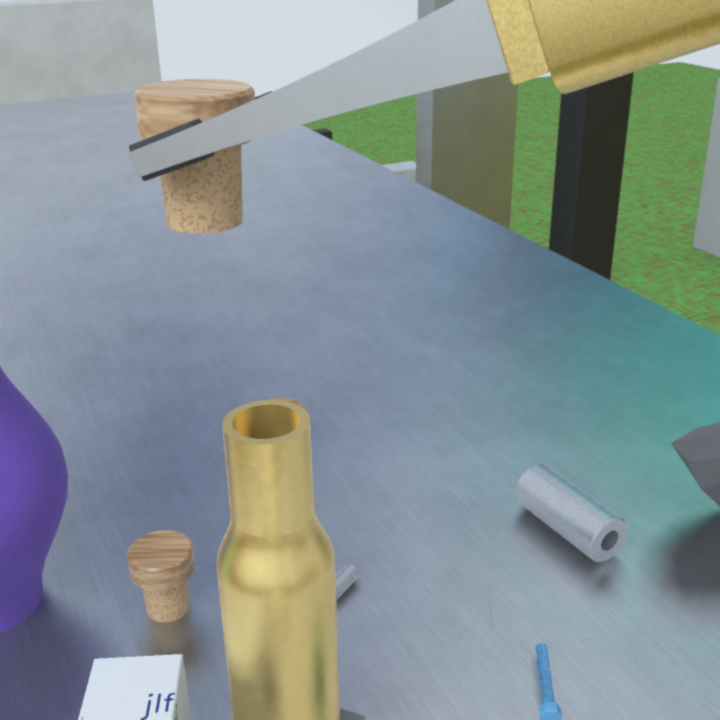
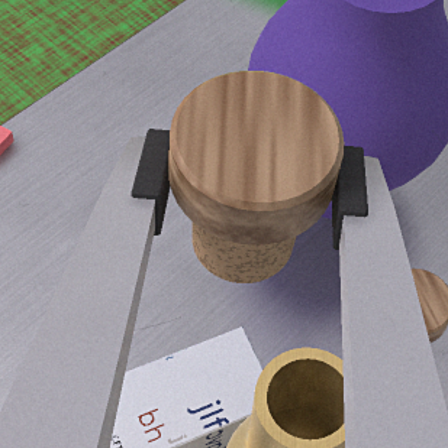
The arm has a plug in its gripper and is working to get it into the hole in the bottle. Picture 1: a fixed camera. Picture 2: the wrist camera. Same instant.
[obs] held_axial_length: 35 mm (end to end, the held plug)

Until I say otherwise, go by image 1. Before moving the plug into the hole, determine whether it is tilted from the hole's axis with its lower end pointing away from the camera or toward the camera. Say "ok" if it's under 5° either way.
ok
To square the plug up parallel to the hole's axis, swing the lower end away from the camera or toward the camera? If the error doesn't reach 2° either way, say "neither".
neither
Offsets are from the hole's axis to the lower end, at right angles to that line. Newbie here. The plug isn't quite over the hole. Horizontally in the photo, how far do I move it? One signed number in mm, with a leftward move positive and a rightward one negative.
-12.8 mm
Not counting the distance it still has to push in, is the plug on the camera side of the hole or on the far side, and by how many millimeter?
On the camera side, 15.7 mm.
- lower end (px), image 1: (204, 222)
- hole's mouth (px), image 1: (266, 421)
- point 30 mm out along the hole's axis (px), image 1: (260, 334)
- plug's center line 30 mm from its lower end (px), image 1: (196, 105)
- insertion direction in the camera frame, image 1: [0.01, 0.89, 0.45]
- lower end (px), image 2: (243, 238)
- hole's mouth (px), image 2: (309, 398)
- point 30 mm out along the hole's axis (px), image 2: (322, 346)
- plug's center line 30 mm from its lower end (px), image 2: (256, 149)
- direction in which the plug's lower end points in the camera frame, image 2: [-0.13, 0.59, 0.80]
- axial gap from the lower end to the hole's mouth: 71.0 mm
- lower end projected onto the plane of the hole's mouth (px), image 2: (229, 384)
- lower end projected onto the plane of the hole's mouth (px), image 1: (226, 451)
